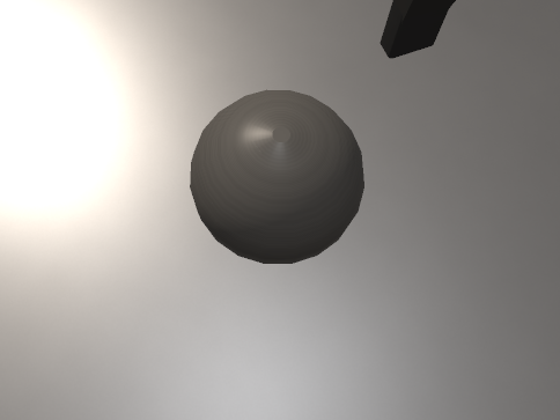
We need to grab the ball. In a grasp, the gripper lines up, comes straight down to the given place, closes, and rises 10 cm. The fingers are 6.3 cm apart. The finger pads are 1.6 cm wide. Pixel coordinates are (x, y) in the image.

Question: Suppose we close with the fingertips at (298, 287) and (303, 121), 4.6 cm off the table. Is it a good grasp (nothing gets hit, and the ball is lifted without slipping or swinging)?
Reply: No.
